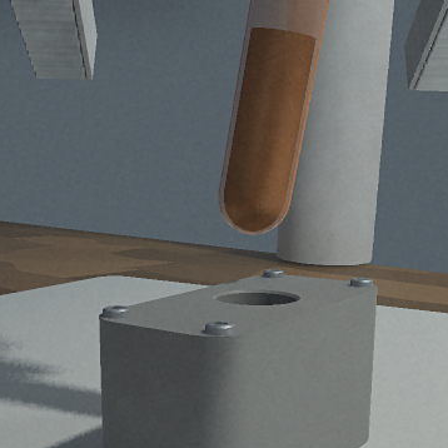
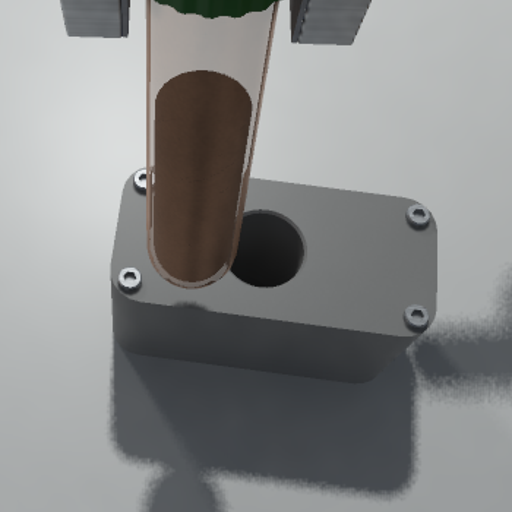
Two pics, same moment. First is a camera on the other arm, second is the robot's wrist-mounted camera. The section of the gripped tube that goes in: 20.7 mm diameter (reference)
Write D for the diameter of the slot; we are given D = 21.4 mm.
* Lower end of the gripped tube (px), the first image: (247, 233)
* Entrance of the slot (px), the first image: (256, 297)
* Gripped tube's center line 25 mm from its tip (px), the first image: (263, 144)
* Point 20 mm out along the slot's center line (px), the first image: (257, 220)
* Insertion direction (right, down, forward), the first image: [0.00, 0.97, 0.22]
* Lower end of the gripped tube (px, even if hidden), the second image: (190, 267)
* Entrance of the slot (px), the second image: (263, 248)
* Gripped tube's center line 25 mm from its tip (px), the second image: (195, 203)
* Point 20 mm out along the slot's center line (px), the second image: (277, 213)
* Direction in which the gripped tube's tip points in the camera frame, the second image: [0.00, 0.50, 0.87]
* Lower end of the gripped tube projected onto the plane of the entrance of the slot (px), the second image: (185, 290)
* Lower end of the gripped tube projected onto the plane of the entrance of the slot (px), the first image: (246, 282)
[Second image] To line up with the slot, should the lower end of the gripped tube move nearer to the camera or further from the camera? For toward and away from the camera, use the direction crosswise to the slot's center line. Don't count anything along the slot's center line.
Further
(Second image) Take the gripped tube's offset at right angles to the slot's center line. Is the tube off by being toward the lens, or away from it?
Toward the lens, 17.2 mm.
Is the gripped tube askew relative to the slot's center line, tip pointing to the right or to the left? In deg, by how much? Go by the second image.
Right, 4°
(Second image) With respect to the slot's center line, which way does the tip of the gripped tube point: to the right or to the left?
Right
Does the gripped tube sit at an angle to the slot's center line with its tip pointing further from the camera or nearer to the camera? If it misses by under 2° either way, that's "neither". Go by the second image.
Nearer
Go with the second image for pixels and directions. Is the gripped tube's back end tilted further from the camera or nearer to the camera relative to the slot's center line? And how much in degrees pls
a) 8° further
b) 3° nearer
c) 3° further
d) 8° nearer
a
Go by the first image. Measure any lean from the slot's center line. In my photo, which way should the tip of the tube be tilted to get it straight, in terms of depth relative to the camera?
Toward the camera
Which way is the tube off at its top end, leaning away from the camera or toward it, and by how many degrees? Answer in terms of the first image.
Toward the camera, 2°
